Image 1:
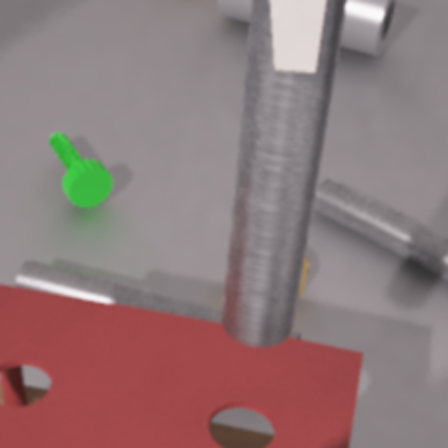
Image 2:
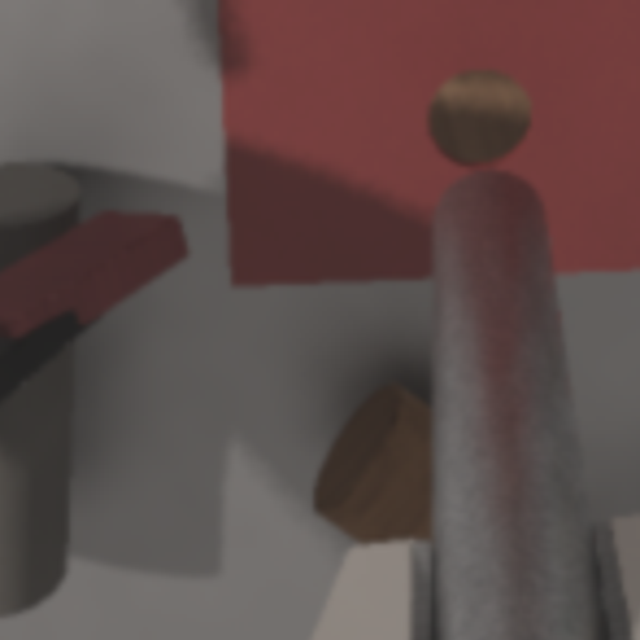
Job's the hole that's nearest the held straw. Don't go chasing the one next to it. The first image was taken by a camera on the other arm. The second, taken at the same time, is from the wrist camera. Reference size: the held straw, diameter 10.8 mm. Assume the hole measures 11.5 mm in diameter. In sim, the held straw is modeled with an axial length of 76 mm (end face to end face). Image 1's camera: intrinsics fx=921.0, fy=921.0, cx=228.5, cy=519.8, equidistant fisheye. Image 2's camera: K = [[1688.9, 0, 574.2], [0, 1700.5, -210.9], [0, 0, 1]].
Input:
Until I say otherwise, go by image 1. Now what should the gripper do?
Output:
It's lined up and straight, so push it straight in.
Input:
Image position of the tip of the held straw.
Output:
(257, 321)
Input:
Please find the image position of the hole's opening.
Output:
(241, 427)
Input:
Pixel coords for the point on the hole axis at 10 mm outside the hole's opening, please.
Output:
(247, 387)
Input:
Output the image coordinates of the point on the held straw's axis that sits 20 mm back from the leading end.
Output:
(271, 216)
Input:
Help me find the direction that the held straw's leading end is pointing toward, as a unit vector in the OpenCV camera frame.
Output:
[-0.07, 0.57, 0.82]
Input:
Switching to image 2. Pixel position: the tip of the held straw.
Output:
(489, 223)
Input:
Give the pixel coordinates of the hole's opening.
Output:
(480, 119)
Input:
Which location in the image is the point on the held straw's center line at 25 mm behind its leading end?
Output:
(500, 364)
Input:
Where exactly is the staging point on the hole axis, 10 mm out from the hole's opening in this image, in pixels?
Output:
(483, 158)
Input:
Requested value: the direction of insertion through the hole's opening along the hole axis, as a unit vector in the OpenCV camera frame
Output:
[-0.09, -0.21, 0.97]
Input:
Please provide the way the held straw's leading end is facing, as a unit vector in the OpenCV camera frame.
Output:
[-0.08, -0.20, 0.98]
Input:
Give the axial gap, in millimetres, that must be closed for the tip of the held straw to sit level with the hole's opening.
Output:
24.5 mm
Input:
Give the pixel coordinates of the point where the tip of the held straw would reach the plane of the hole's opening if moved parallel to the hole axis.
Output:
(481, 119)
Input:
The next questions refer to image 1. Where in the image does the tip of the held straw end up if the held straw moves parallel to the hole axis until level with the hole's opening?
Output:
(242, 426)
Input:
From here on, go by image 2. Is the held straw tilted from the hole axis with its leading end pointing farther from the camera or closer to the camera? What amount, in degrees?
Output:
0°
